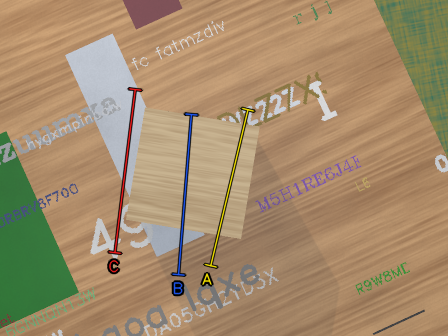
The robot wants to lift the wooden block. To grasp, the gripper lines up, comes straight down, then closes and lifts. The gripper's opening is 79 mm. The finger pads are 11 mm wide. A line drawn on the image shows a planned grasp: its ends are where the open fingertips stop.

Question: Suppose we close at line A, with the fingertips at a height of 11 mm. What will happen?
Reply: It's held firmly, and lifts cleanly.
